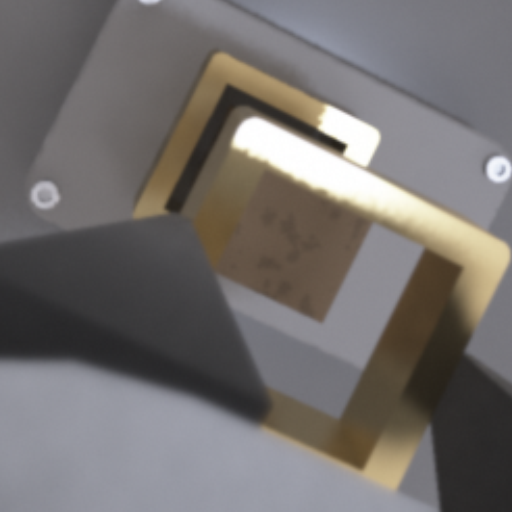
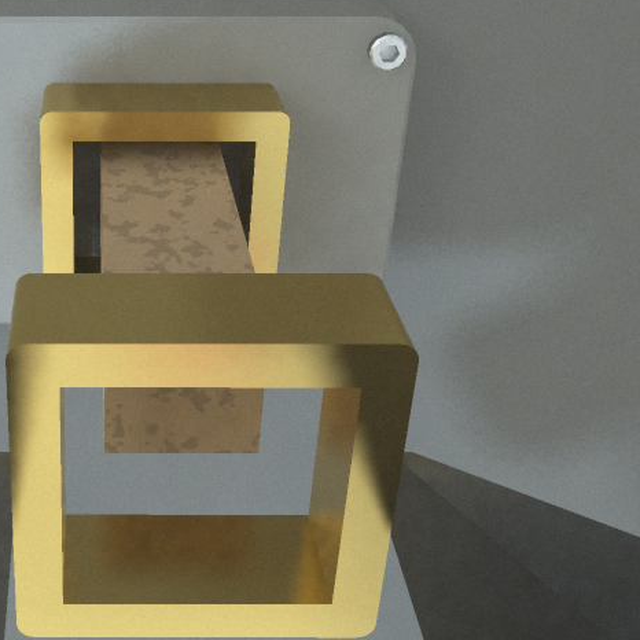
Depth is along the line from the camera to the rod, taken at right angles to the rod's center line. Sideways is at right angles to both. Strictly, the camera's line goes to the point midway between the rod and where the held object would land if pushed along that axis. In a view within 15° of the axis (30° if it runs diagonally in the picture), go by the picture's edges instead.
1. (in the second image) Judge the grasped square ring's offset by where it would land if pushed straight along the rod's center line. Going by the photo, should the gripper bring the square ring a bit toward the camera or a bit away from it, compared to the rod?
A bit away from the camera, 3.9 mm.
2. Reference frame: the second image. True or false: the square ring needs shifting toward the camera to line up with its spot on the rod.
False
